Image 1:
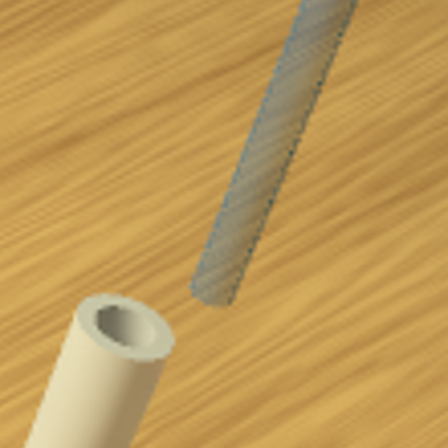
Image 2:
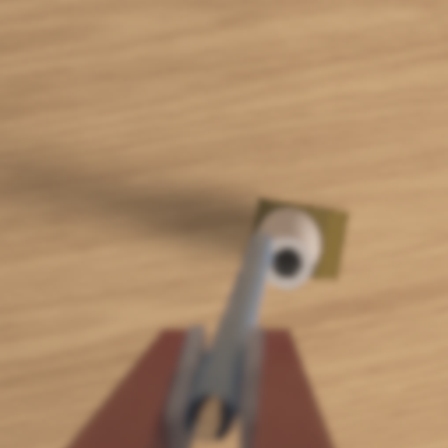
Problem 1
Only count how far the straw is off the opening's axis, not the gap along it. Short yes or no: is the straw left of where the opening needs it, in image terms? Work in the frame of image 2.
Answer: Yes
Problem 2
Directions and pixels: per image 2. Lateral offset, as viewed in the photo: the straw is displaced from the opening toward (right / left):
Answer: Left
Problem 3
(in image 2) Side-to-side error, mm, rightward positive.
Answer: -5.4 mm
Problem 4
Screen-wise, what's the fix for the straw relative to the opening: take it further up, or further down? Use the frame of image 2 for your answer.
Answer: Take it further down on the screen.
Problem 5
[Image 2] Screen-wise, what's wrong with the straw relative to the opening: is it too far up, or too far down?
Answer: It's too far up on the screen.
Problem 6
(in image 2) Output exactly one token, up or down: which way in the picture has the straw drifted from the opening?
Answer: up
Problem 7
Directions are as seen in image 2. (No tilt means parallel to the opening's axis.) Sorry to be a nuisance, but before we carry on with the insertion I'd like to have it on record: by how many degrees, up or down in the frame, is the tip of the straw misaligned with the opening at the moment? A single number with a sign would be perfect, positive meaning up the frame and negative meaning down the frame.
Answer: +2°
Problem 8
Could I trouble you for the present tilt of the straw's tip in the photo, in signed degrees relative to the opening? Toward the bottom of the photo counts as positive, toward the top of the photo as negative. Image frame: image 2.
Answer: -2°
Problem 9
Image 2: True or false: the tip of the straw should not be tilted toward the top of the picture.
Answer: True
